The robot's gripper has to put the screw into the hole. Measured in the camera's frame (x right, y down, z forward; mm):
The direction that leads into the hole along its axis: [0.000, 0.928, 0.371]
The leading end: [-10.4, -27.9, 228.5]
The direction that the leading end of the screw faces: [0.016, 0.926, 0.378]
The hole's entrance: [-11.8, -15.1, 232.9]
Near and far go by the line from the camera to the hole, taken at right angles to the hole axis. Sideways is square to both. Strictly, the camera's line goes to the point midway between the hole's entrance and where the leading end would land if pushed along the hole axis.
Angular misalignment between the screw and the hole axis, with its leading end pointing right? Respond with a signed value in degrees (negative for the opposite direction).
+1

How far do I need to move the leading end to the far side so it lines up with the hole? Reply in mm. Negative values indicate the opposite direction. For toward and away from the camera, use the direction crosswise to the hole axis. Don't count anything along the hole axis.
-1

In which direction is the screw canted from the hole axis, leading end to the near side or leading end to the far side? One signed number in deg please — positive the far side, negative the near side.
0

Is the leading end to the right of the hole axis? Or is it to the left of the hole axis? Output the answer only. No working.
right
